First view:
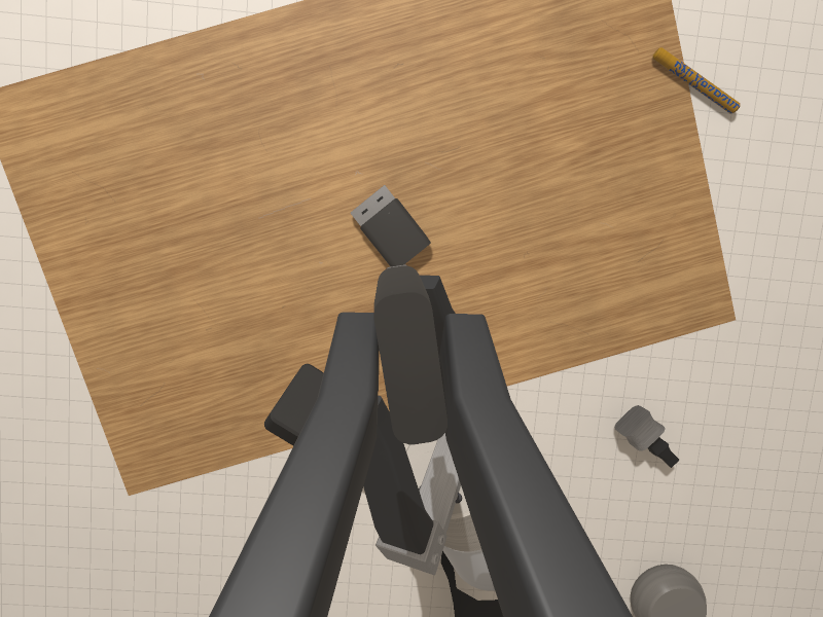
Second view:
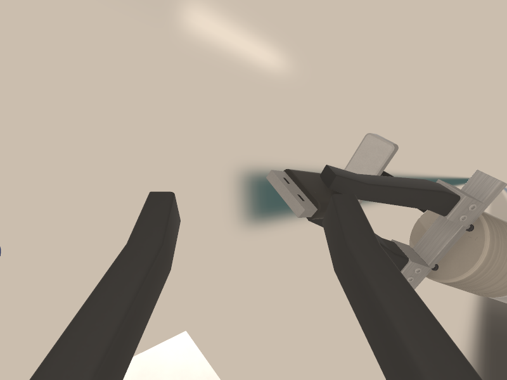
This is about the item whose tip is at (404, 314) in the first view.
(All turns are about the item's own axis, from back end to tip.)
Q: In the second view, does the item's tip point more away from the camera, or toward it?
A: toward
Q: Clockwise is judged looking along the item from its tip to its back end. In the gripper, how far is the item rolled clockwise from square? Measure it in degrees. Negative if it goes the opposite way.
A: 10
